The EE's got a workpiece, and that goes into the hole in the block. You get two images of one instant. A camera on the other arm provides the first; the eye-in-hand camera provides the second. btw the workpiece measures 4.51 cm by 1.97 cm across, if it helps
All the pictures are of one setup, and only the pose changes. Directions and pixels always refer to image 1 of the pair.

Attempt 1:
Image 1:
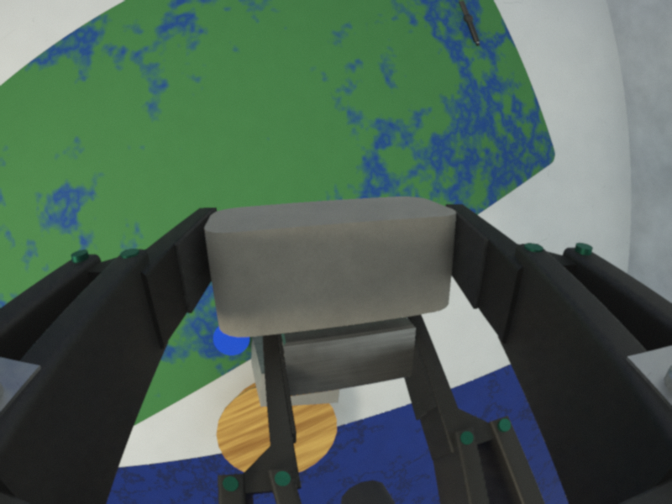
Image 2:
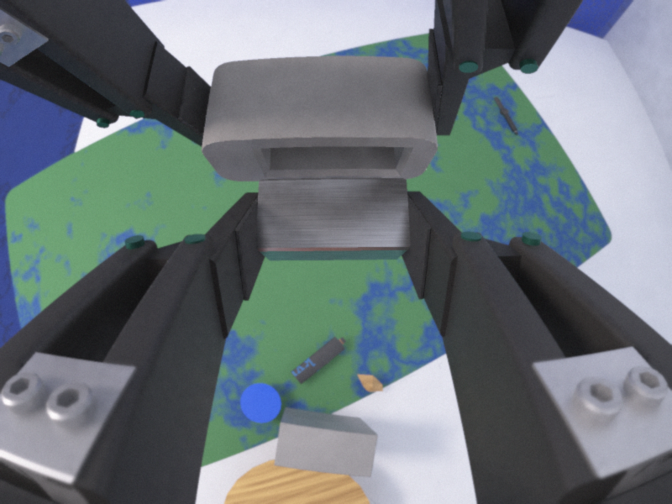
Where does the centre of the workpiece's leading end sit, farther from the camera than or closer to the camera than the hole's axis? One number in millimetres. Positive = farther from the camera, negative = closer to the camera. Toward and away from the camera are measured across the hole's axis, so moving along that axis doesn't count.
0.0
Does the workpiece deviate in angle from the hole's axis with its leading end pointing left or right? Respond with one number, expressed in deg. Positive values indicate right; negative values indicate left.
0
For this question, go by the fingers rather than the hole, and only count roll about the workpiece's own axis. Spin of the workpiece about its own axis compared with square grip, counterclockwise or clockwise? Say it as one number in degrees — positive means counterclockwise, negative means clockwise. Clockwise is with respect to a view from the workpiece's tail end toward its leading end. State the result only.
0
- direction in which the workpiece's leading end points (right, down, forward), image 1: [-0.02, -0.95, -0.31]

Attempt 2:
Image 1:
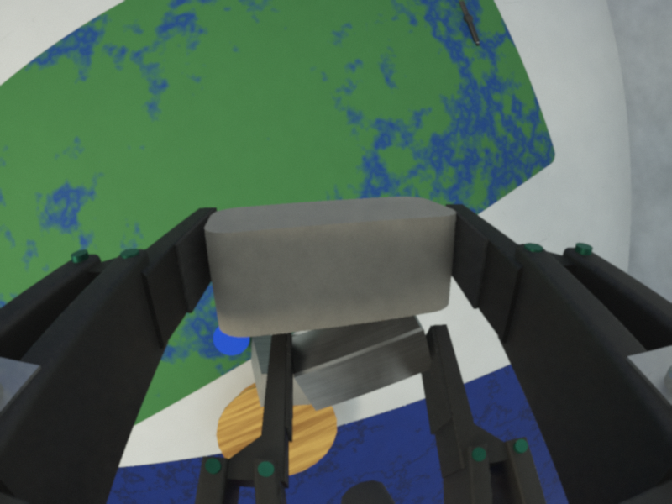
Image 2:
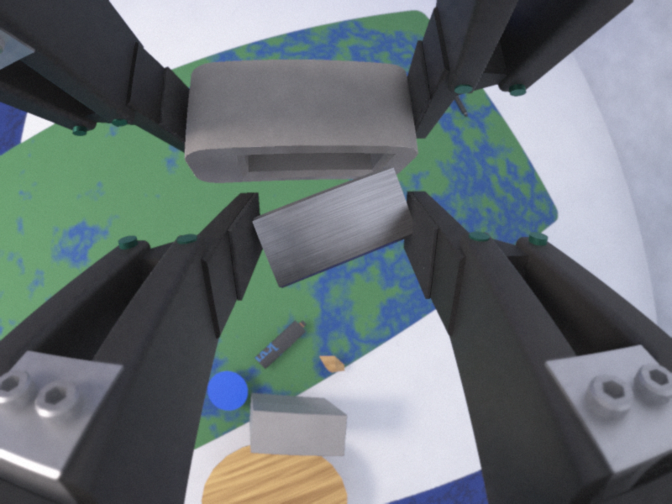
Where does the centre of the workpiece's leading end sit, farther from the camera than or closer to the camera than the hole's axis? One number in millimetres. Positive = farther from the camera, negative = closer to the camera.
-5.1
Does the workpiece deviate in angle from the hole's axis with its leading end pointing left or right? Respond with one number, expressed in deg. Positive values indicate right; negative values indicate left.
-16
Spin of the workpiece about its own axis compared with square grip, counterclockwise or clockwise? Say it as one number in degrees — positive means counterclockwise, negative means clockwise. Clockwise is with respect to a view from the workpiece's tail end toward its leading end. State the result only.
-7
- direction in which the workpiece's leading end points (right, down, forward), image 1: [-0.31, -0.80, -0.51]

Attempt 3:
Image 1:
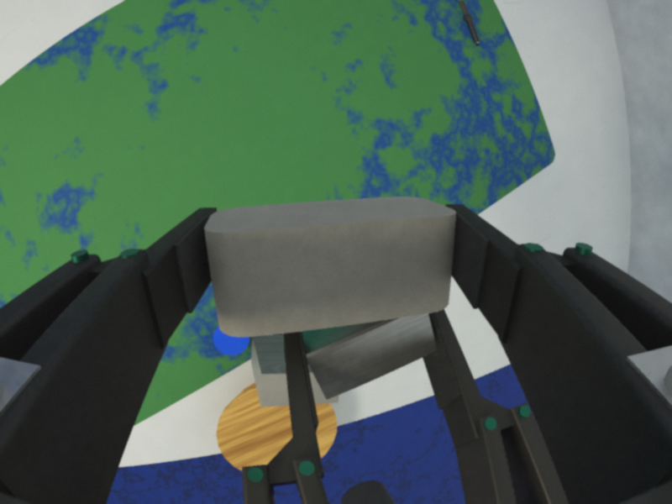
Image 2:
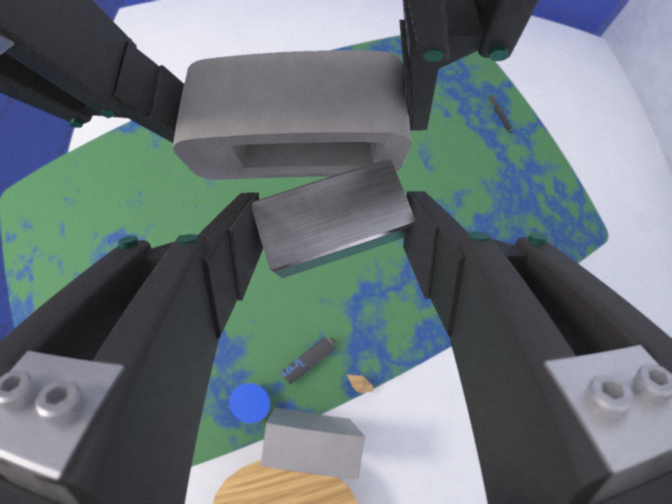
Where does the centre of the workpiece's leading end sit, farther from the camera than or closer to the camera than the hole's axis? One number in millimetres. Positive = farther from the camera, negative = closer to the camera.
4.1
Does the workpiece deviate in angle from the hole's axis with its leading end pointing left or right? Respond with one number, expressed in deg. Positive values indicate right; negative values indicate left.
-17
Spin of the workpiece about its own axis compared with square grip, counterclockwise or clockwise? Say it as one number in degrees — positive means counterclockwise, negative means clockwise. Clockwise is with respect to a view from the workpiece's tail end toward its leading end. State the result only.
0
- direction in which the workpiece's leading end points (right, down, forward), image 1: [-0.33, -0.88, -0.36]
